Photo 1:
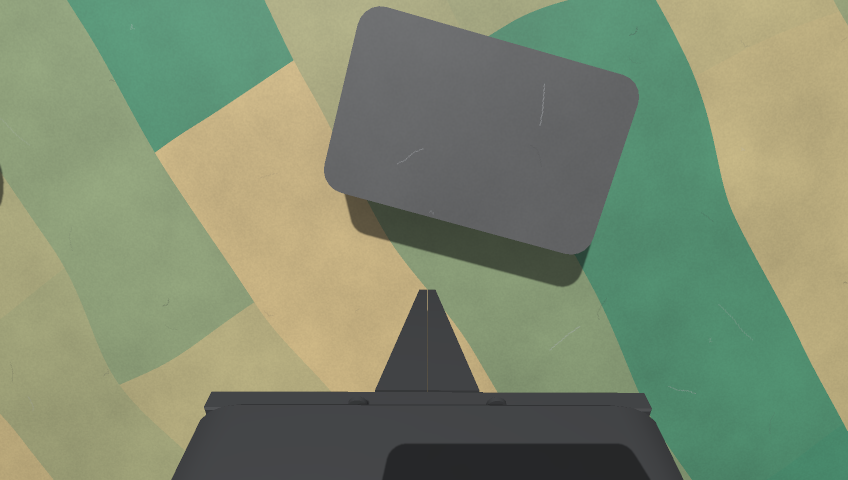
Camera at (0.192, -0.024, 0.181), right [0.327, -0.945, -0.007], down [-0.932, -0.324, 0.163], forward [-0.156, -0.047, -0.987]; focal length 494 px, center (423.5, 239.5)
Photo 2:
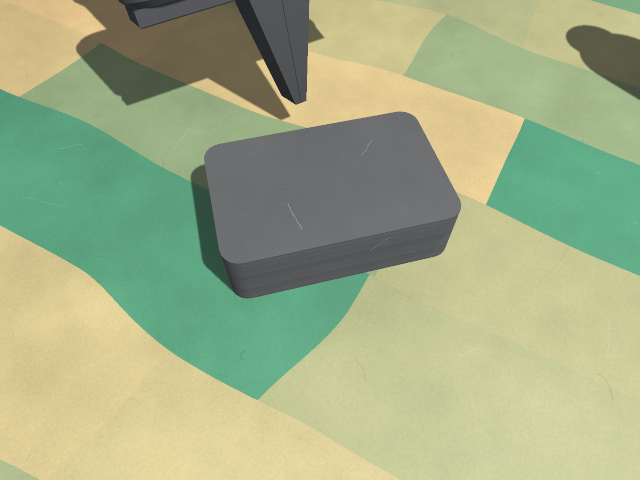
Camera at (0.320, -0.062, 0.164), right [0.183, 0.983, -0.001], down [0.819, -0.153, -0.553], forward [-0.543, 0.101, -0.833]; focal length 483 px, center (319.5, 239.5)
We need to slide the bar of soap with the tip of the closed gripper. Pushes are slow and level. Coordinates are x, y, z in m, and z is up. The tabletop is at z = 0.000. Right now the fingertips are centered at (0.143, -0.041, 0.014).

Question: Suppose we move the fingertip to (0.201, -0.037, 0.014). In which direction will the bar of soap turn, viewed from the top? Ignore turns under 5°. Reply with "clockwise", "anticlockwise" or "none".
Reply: none

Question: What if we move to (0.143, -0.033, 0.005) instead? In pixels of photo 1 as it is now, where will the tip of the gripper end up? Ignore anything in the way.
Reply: (405, 291)

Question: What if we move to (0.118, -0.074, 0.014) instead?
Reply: (489, 399)

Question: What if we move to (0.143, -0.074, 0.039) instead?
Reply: (531, 366)
